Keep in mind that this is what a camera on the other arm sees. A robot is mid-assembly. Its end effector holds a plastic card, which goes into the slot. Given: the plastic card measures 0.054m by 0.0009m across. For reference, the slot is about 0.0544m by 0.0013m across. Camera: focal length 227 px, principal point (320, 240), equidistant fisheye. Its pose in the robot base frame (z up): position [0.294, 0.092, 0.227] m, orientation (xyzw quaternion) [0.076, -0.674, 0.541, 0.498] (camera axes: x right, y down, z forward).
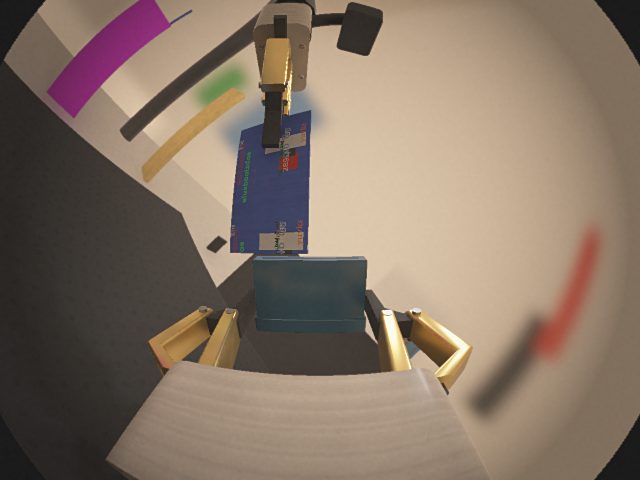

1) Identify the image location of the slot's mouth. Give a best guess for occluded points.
(309, 258)
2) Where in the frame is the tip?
(264, 253)
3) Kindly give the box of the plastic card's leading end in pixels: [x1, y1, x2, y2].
[231, 253, 305, 254]
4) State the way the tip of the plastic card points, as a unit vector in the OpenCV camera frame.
[-0.01, 1.00, -0.08]
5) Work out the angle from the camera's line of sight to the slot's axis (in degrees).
77
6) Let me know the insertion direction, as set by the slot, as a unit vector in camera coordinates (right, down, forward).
[0.00, 0.99, 0.15]
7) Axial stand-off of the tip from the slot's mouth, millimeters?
2.7 mm
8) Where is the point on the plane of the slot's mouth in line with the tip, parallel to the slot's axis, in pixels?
(264, 258)
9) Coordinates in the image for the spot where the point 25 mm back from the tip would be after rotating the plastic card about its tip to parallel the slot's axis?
(263, 208)
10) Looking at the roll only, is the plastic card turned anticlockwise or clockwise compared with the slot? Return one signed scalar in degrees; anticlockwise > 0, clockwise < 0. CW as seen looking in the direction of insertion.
-22
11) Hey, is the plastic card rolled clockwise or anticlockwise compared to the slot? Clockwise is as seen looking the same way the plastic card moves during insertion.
Clockwise
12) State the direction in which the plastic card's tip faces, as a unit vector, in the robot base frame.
[-0.59, 0.46, -0.67]
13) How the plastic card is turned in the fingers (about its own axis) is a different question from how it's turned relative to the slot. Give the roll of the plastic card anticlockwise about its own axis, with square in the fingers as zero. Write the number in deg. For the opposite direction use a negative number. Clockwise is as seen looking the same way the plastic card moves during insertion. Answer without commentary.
-27
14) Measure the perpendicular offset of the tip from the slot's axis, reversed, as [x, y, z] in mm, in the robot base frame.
[-13.1, 10.2, 19.4]
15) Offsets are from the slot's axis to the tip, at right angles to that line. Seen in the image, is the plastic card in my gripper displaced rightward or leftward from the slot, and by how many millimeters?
Leftward, 25.4 mm
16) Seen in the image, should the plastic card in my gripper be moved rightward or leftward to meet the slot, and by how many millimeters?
Rightward, 25.4 mm
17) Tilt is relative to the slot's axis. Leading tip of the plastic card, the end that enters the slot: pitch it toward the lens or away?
Away
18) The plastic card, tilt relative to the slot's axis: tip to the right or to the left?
Left
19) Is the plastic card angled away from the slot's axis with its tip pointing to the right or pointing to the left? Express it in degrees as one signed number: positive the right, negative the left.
-3
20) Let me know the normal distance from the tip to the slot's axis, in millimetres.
25.5
